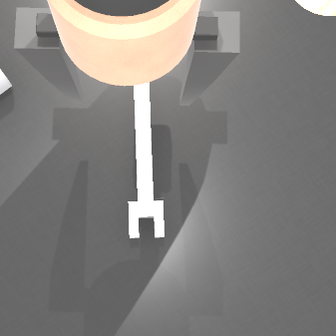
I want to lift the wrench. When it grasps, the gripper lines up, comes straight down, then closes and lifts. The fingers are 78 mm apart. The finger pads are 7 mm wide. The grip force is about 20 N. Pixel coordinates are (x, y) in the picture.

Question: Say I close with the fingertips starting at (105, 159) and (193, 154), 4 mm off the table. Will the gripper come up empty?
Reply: No
